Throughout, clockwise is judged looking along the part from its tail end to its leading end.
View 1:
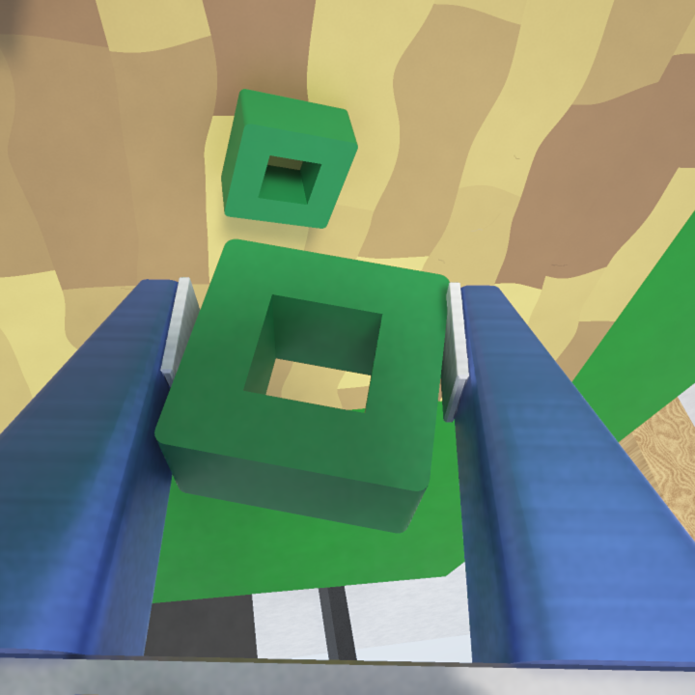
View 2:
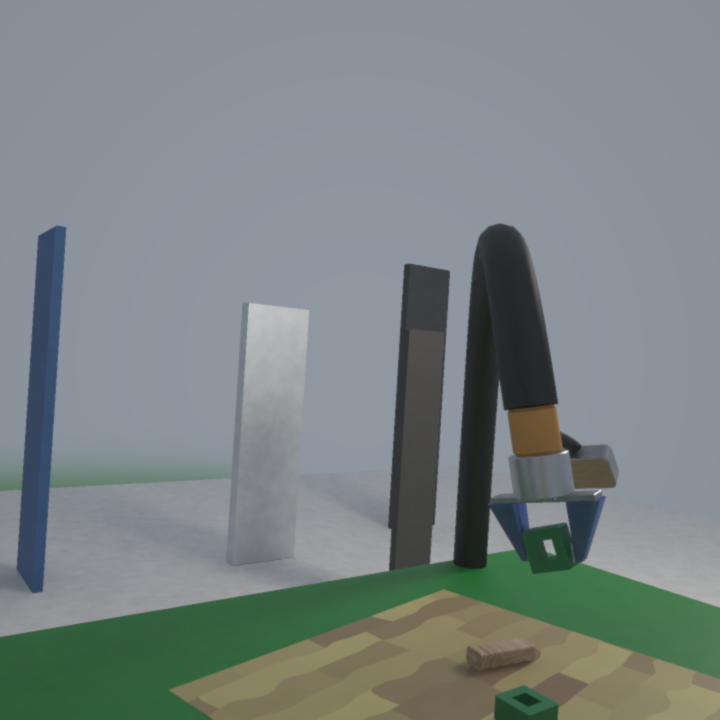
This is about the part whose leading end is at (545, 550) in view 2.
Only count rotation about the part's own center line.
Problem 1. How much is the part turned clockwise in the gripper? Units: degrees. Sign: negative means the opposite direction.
9
